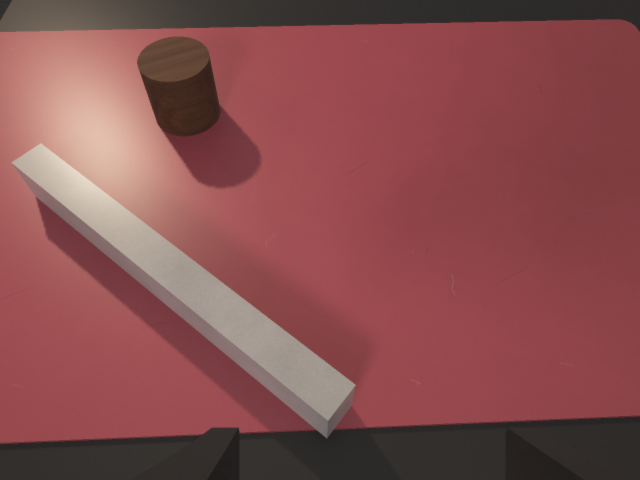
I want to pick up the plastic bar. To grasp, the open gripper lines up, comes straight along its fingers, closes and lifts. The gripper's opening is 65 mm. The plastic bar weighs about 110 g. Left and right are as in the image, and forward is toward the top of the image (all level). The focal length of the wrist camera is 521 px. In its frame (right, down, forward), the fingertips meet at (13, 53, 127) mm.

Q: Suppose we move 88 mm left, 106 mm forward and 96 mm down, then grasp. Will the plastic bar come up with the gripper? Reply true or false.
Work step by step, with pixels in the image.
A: Open fingertips: (107, 275) and (235, 276)
Their height above the table: 16 mm
Way in: a finger hits the plastic bar at (235, 292).
Answer: false

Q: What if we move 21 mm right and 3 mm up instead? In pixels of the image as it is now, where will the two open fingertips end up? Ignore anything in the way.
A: (326, 454) and (597, 454)

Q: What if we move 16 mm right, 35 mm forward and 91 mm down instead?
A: (309, 415) and (462, 415)

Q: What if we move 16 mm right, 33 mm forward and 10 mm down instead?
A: (306, 346) and (525, 346)

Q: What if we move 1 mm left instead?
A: (235, 456) and (501, 457)
